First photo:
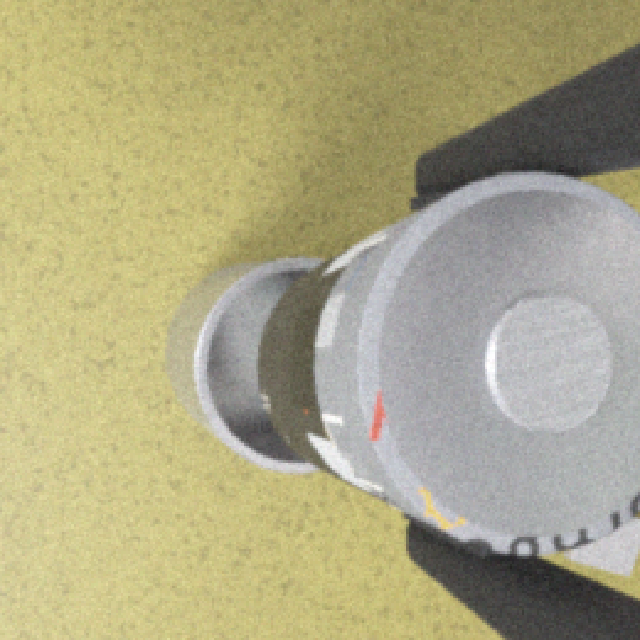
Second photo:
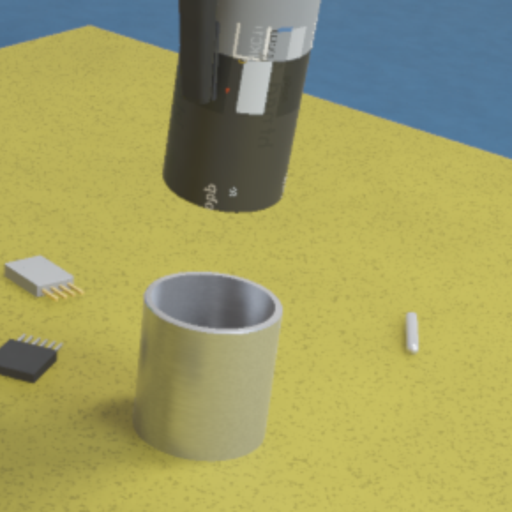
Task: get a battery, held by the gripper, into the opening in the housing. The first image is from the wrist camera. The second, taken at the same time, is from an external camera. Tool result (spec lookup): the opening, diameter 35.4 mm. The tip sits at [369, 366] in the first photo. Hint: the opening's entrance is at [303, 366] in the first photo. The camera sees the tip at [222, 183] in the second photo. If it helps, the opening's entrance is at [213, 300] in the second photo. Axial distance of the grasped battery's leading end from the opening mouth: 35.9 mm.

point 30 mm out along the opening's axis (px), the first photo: [357, 382]
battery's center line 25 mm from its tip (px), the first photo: [421, 365]
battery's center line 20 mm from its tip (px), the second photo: [234, 114]
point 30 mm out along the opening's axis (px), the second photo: [225, 201]
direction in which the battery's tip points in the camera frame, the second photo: [-0.15, 0.78, 0.61]
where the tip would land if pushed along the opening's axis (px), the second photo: [209, 304]
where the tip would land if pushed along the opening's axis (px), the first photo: [303, 351]

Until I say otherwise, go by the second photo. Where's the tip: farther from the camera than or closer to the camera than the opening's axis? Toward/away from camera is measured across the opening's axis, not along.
closer

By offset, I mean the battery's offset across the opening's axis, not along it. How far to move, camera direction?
2.6 mm away from the camera.

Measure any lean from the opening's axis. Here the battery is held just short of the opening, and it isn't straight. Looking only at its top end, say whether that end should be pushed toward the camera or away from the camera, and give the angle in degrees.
Away from the camera, 7°

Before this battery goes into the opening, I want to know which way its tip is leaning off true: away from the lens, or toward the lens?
Away from the lens

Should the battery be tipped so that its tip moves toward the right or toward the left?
Its tip should move toward the right.

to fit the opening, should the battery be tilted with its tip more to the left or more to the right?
right

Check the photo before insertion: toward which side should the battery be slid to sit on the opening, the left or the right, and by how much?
The right, 1.2 mm

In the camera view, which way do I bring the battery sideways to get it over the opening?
To the right

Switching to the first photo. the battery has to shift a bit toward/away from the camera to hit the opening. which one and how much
away, 0.8 mm

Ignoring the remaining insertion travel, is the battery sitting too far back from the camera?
No.
